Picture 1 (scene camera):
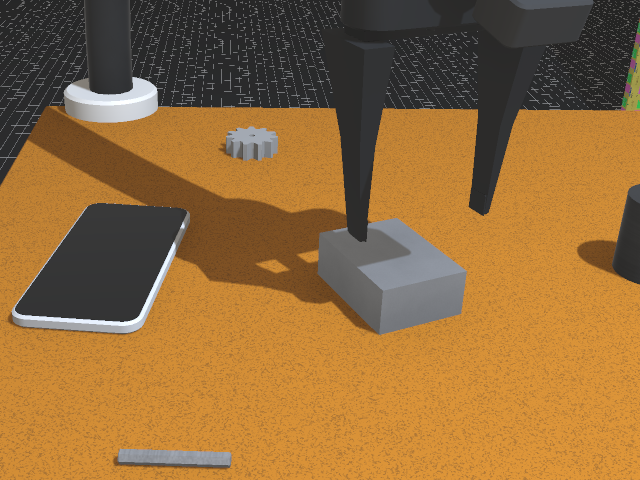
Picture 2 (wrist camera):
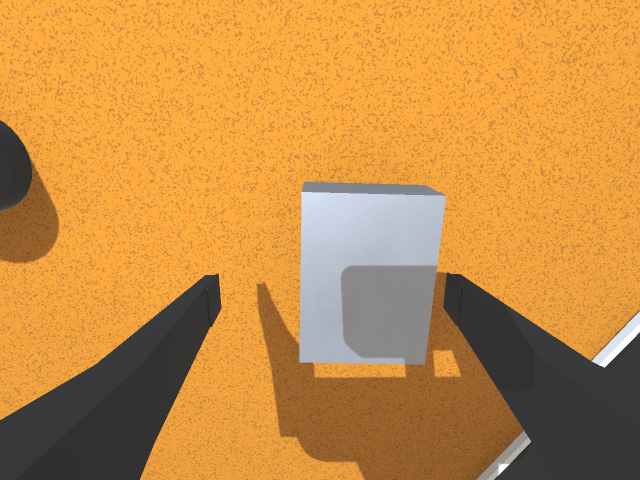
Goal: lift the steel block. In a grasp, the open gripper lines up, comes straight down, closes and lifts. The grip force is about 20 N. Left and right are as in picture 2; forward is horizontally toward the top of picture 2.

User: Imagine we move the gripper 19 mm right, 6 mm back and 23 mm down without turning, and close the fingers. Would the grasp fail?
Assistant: No.

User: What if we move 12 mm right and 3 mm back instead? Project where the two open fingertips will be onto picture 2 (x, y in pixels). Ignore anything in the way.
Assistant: [252, 297] and [475, 296]

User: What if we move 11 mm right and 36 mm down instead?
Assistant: [261, 259] and [441, 258]
